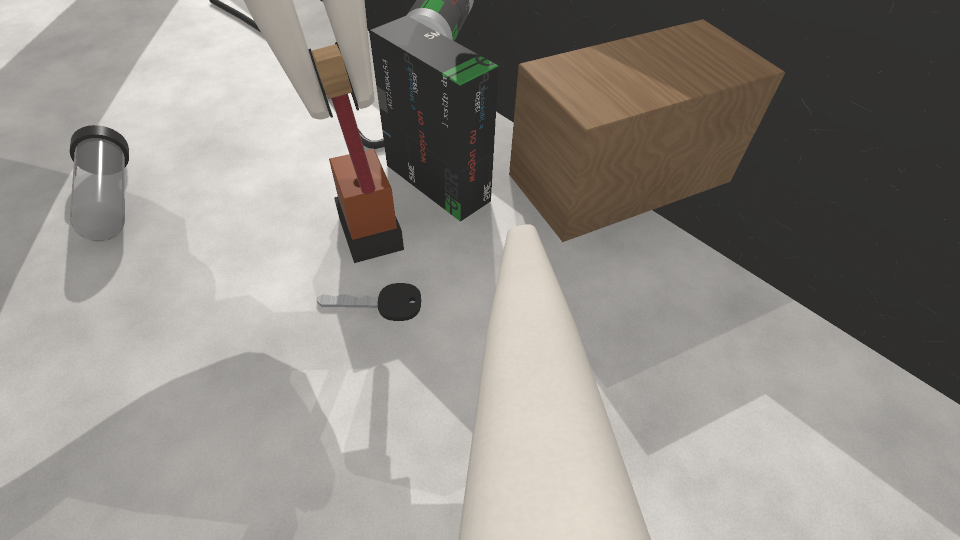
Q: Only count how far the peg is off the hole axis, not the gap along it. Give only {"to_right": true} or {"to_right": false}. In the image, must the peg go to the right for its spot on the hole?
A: {"to_right": false}
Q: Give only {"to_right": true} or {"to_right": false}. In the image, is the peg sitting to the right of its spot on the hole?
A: {"to_right": true}
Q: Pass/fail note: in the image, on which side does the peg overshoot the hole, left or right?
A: Right
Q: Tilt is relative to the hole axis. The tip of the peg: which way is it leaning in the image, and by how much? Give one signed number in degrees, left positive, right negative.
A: -6°
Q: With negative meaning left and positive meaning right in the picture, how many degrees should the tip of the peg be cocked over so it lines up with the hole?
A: -6°
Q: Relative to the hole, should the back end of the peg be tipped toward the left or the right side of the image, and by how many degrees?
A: Toward the right side, 6 degrees
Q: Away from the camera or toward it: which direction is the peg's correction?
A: Away from the camera.
